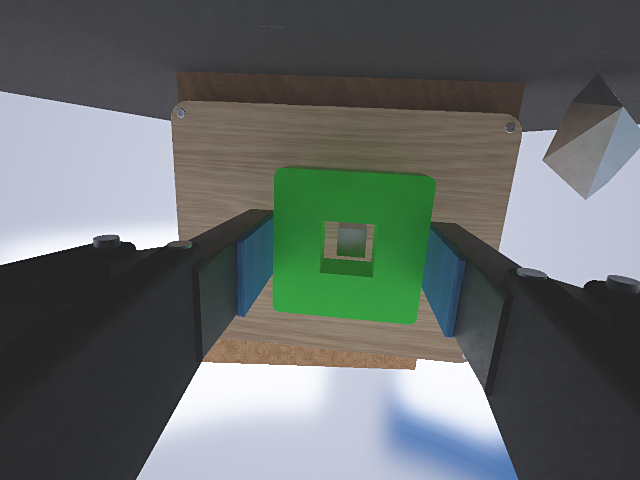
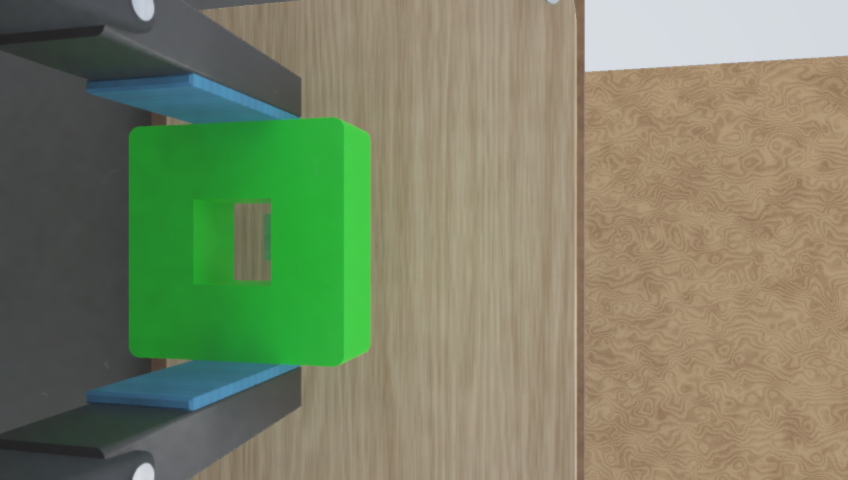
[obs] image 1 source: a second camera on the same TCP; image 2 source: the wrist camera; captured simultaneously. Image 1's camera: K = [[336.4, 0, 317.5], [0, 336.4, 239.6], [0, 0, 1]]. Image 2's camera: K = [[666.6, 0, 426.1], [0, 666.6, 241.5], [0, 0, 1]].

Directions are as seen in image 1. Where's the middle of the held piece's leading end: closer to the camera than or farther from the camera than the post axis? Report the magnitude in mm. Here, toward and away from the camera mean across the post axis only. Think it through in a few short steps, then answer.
Image 1: leading end at [348, 236], post at [351, 243]
Image 2: leading end at [268, 241], post at [285, 236]
Let g be the gap along the axis, d the offset away from image 1's camera, and s the offset to the right in image 1
s ≈ -1.1 mm
In image 1 it looks -2.3 mm out along the axis: 0.27 g + 0.96 d + 0.02 s = -2.3
In image 2 it looks 3.7 mm out along the axis: 0.44 g - 0.9 d + 0.03 s = 3.7
Solving: g = 2.3 mm, d = -3.0 mm
=> 3.0 mm closer
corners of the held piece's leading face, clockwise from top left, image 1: [284, 164], [426, 173], [408, 304], [281, 292]
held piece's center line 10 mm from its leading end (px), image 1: [348, 244]
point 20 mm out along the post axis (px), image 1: [350, 259]
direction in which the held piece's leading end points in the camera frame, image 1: [0.11, -0.26, 0.96]
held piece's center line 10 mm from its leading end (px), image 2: [247, 241]
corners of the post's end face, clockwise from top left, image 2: [264, 213], [307, 213], [307, 260], [264, 260]
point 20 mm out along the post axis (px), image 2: [241, 236]
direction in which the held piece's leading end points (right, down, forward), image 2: [0.25, 0.00, 0.97]
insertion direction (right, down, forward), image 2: [0.25, 0.00, 0.97]
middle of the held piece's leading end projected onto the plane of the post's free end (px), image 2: [273, 241]
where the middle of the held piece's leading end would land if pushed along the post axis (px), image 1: [349, 235]
